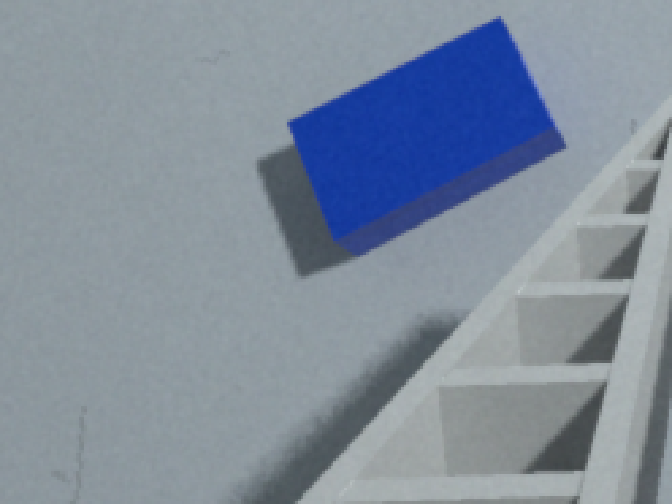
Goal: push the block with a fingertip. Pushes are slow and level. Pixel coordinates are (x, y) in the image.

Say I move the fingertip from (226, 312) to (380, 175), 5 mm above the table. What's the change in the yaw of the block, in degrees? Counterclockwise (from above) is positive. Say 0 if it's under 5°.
0
